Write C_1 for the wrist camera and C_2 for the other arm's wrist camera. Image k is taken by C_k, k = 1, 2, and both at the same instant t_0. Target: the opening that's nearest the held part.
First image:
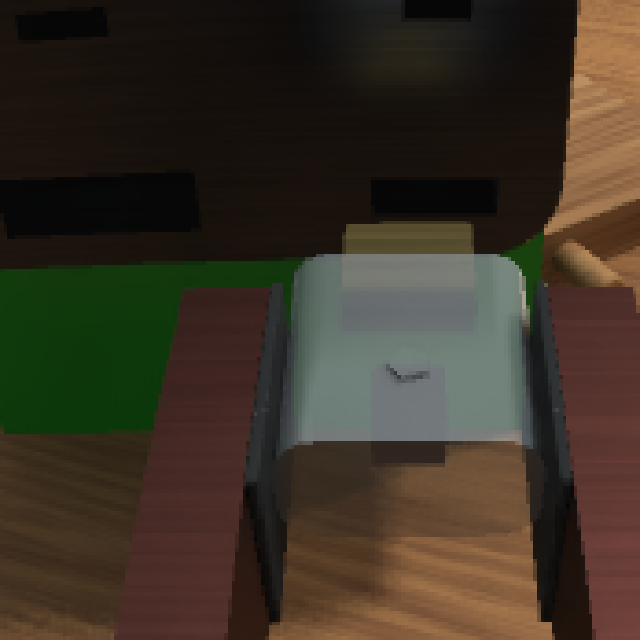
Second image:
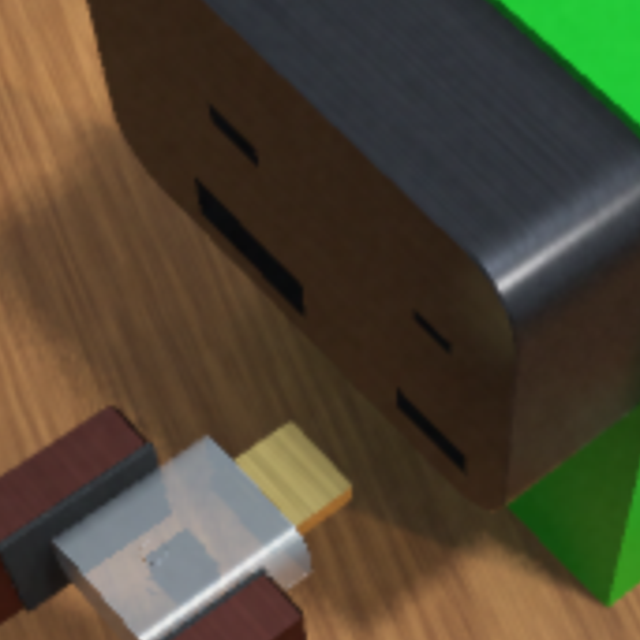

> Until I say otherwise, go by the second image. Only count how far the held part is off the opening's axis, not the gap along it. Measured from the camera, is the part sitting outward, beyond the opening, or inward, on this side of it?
Inward
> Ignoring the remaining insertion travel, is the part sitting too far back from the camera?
No.
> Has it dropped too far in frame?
No
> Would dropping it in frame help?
Yes
